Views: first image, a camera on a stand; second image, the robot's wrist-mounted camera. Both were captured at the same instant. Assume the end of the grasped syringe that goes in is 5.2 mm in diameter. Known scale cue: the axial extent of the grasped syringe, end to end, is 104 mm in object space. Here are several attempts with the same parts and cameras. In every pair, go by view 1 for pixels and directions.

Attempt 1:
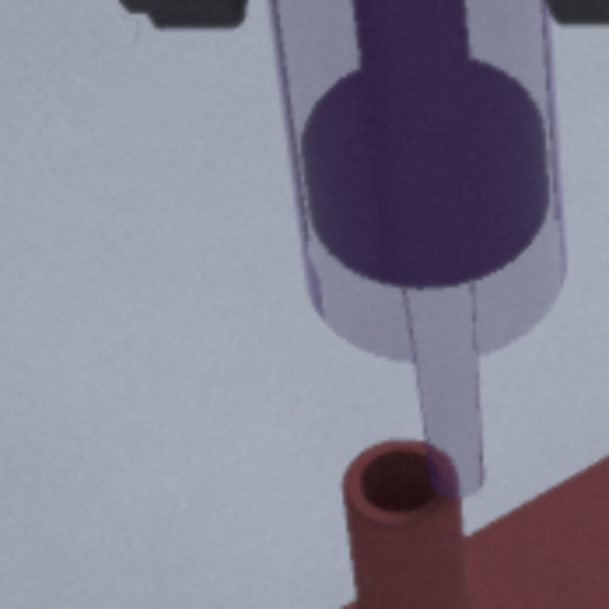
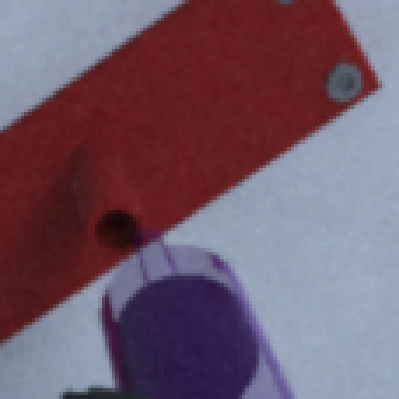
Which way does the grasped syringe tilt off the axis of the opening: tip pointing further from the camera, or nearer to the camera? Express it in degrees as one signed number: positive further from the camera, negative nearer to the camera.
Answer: 0
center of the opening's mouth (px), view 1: (400, 481)

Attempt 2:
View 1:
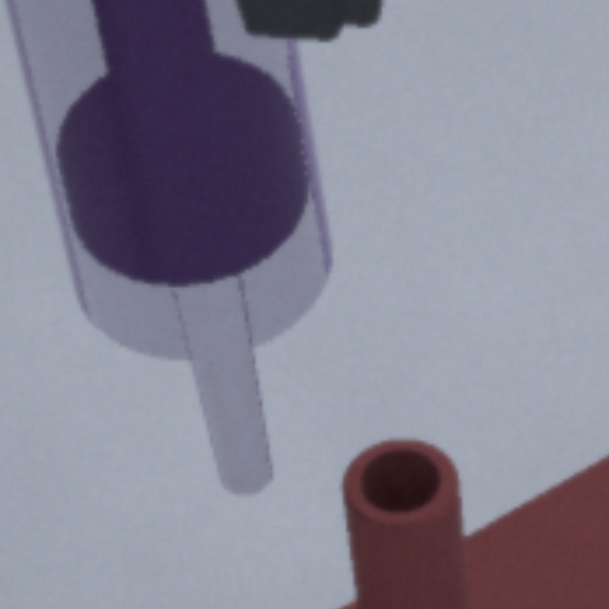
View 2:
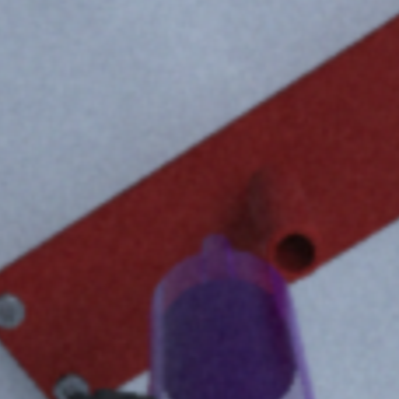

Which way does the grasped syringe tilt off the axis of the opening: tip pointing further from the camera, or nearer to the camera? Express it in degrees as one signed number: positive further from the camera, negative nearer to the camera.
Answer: 0
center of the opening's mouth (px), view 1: (400, 481)

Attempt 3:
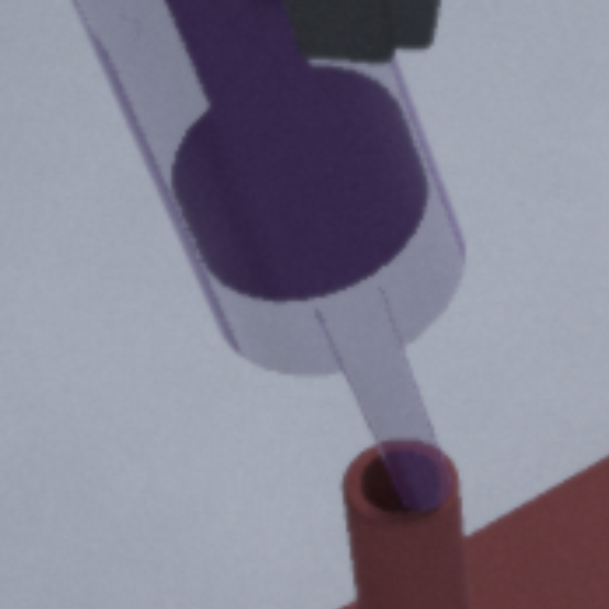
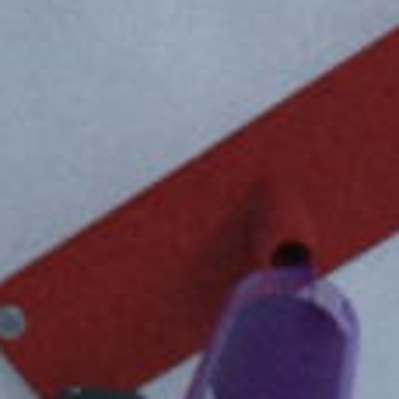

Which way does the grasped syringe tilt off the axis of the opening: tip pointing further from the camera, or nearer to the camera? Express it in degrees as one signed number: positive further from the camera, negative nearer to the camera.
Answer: -3
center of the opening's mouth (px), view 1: (400, 481)

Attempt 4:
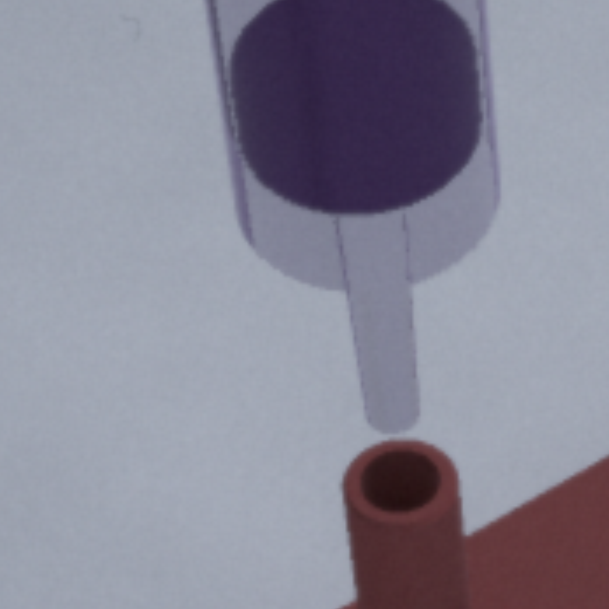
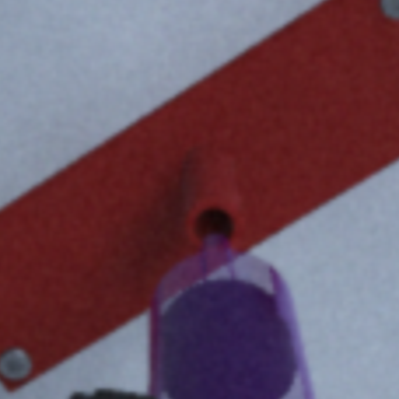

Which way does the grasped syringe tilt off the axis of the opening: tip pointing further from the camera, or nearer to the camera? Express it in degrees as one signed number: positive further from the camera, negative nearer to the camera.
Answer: 0
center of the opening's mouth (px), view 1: (400, 481)

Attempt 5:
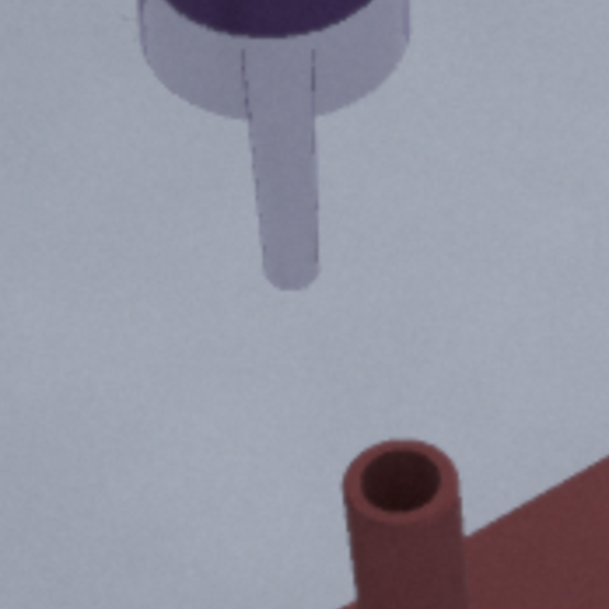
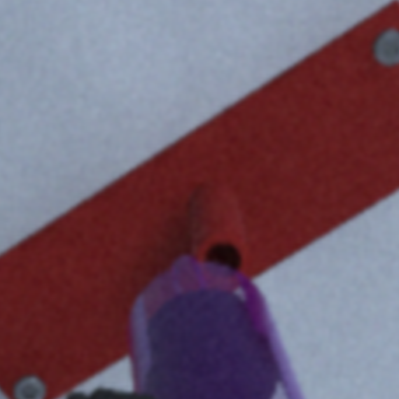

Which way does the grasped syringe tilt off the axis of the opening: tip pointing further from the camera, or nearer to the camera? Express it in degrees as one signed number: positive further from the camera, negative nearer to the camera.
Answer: -2
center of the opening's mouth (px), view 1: (400, 481)

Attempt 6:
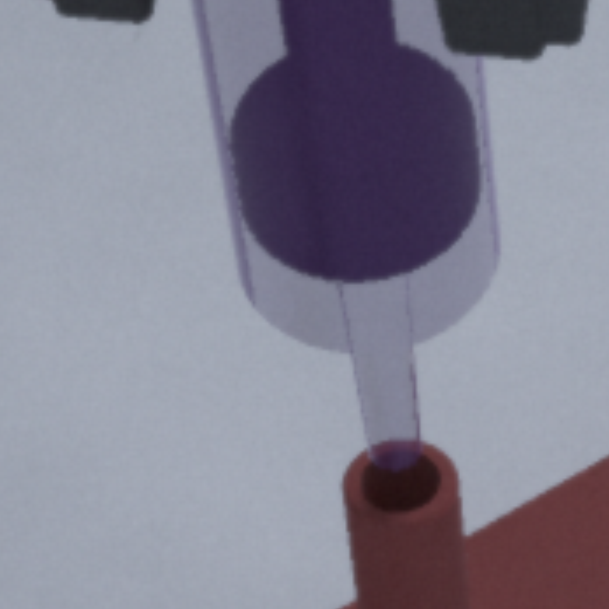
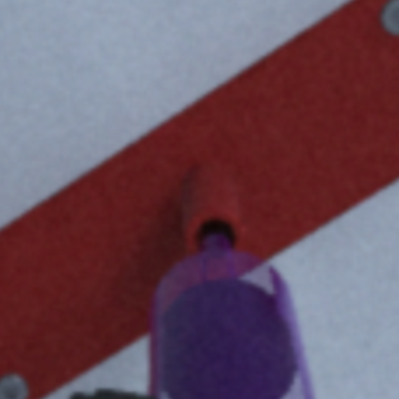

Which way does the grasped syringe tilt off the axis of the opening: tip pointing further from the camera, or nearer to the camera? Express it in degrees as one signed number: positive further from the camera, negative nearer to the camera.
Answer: 3
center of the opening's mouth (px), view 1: (400, 481)
